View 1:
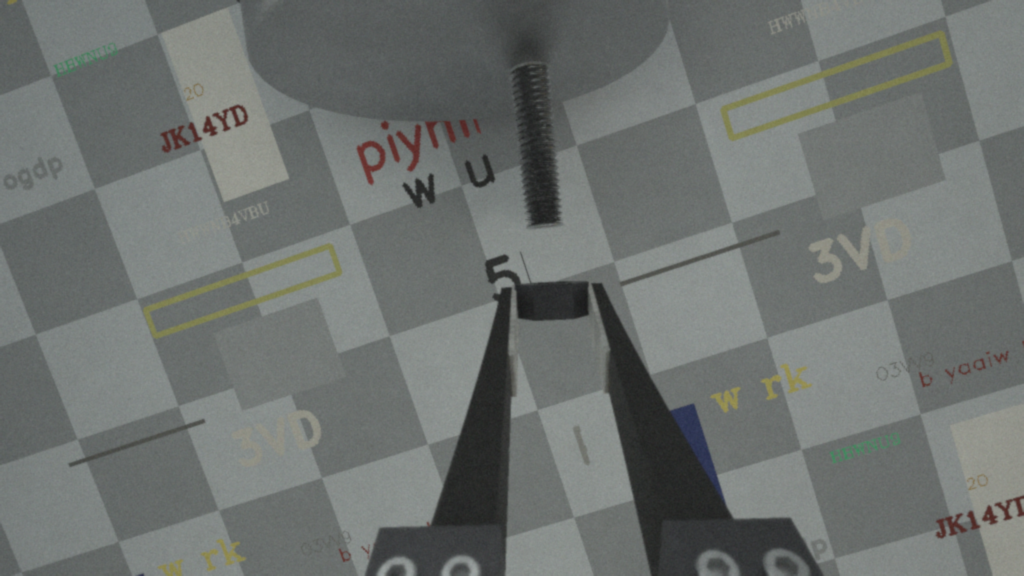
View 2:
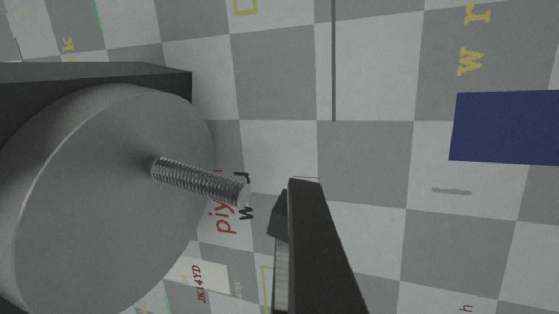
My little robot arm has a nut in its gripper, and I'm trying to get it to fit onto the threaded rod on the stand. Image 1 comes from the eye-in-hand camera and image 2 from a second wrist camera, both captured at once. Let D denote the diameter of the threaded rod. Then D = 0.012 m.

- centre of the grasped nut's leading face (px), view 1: (551, 282)
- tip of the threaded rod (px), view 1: (545, 227)
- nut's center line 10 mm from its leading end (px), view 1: (553, 316)
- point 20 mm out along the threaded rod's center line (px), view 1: (551, 293)
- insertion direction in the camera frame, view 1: [-0.10, -0.99, -0.07]
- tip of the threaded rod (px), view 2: (245, 196)
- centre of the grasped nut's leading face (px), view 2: (278, 210)
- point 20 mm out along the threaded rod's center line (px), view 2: (287, 210)
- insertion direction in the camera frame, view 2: [-0.93, -0.26, 0.28]
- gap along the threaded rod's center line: 16.6 mm
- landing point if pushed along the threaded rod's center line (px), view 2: (242, 198)
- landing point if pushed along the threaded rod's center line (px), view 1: (545, 227)
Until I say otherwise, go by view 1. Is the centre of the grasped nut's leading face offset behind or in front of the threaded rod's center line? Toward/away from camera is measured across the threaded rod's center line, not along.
in front
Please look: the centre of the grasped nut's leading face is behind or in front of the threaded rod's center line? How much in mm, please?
in front, 2.5 mm
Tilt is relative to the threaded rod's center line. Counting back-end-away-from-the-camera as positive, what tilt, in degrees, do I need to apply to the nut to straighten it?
2 degrees
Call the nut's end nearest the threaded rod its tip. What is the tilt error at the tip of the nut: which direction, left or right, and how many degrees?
Right, 3°
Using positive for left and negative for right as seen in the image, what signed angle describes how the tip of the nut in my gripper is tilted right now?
-3°
